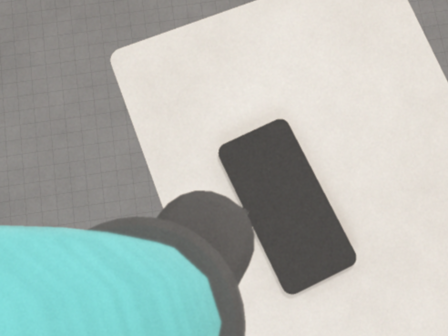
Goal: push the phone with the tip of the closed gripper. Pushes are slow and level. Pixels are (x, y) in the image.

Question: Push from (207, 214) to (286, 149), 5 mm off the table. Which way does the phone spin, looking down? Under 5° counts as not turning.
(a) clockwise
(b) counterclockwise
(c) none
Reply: a
